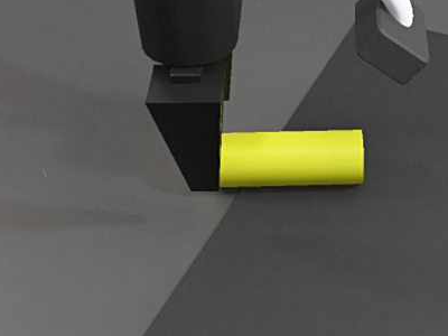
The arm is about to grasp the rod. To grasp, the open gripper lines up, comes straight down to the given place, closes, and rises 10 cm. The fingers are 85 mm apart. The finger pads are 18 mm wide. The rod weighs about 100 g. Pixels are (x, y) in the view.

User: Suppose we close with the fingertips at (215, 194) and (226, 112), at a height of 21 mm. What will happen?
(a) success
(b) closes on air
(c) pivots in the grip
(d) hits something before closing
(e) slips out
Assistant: a
